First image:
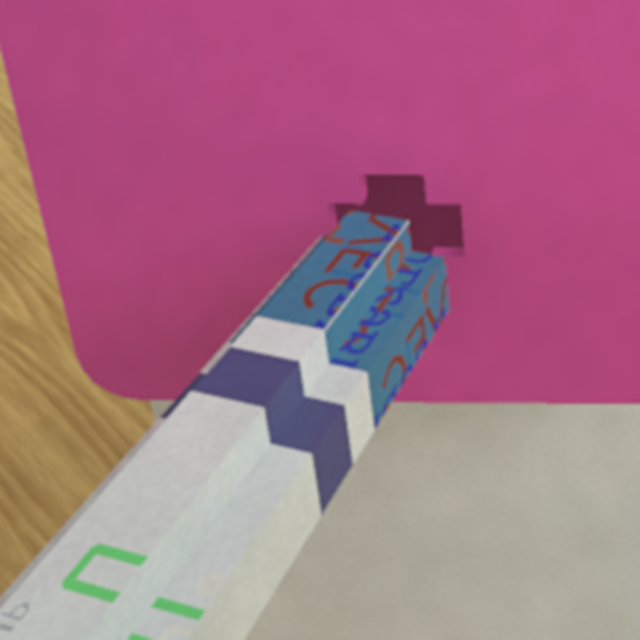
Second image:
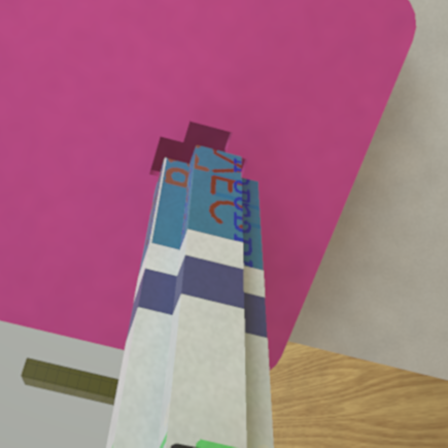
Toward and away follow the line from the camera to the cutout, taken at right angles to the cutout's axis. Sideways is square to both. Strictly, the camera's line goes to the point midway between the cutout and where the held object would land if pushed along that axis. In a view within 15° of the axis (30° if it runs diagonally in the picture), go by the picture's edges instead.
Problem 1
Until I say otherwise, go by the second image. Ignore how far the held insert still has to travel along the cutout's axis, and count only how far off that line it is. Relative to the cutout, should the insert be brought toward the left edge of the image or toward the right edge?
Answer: It should be brought toward the left edge.
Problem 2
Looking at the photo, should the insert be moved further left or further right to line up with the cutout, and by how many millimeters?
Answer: Further left, 1.4 mm
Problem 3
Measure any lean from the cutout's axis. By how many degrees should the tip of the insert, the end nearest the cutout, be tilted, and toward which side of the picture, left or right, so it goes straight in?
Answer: 4° to the left
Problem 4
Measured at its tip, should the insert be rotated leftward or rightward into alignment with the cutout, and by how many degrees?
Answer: Leftward, 4°
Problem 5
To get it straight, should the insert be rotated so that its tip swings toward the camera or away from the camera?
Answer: Away from the camera
